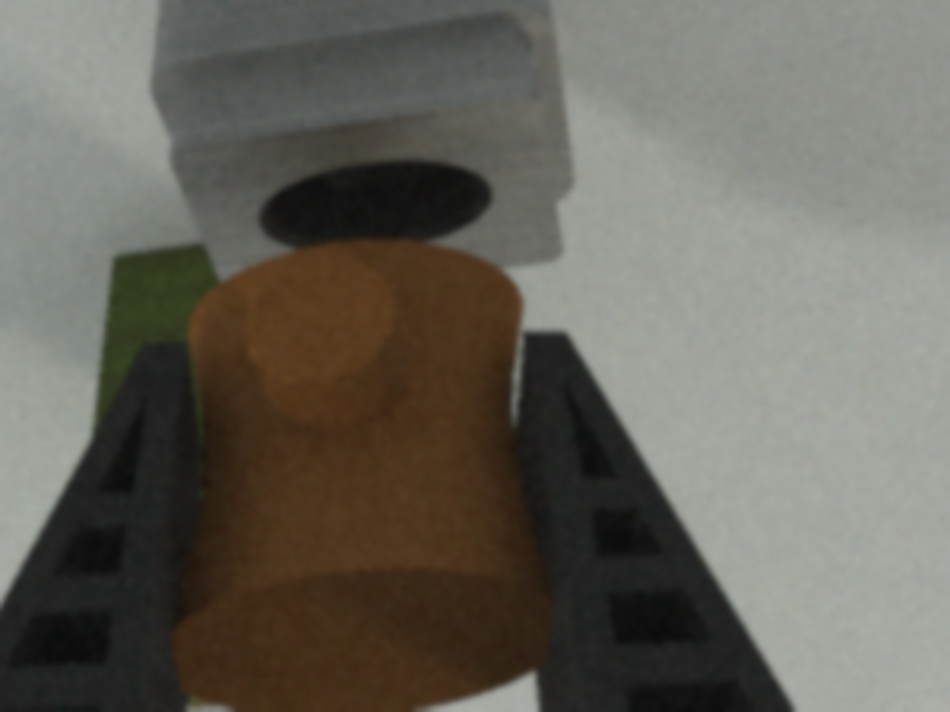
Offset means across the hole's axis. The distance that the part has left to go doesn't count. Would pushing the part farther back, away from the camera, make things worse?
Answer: Yes
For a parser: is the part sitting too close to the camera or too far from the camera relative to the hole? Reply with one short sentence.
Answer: It is too far from the camera.
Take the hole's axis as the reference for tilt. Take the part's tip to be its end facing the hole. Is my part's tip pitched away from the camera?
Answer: Yes.
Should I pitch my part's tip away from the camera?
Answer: No.
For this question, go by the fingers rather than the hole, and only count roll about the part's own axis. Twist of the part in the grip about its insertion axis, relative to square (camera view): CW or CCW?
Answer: CCW
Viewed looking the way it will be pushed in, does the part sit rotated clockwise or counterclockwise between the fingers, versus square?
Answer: counterclockwise
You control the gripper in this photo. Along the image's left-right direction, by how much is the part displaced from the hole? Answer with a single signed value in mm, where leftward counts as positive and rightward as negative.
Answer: +1.8 mm
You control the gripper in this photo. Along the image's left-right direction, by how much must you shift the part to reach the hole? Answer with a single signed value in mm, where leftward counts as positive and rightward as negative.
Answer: -1.8 mm
